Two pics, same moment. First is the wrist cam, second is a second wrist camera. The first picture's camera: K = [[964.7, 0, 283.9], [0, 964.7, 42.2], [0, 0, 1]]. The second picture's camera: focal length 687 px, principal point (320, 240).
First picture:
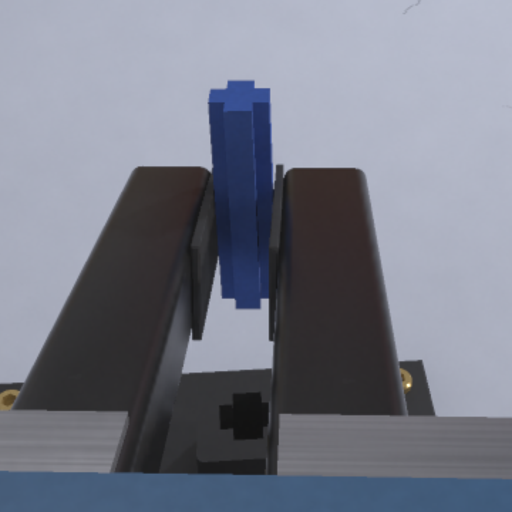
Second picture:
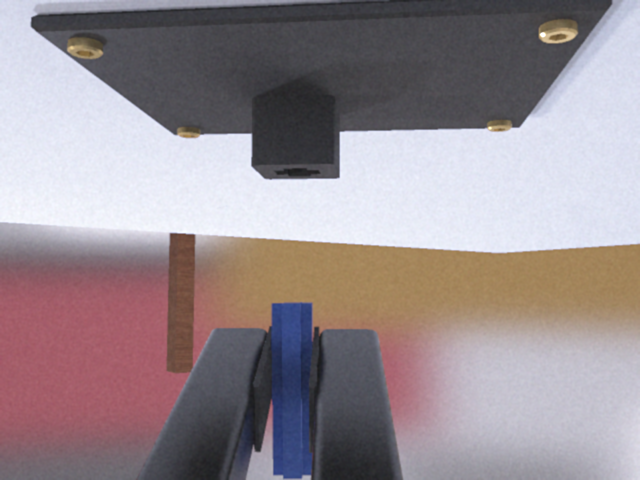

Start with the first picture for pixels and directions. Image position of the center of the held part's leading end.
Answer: (249, 290)
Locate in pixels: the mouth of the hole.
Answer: (247, 415)
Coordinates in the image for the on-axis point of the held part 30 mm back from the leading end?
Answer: (240, 109)
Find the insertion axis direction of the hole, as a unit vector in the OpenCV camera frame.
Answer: [0.01, 0.87, 0.49]
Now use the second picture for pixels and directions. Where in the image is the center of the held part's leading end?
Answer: (292, 303)
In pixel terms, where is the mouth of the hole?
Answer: (297, 172)
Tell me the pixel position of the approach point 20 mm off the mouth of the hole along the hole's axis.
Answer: (296, 275)
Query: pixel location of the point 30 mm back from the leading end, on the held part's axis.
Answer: (293, 461)
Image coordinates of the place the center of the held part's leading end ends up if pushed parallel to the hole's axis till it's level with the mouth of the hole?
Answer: (293, 173)
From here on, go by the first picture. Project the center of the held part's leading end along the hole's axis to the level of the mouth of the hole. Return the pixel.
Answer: (253, 411)
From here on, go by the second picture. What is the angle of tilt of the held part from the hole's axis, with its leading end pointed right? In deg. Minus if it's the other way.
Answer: -1
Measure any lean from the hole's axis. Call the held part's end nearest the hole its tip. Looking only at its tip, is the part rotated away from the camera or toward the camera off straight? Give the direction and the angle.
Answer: Toward the camera, 2°
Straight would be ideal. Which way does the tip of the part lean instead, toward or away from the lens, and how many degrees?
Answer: Toward the lens, 2°
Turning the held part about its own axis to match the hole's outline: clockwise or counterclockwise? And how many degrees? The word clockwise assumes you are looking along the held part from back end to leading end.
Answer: counterclockwise, 5°
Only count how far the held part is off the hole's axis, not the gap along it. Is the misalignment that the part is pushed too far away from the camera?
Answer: Yes
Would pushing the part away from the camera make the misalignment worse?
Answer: Yes
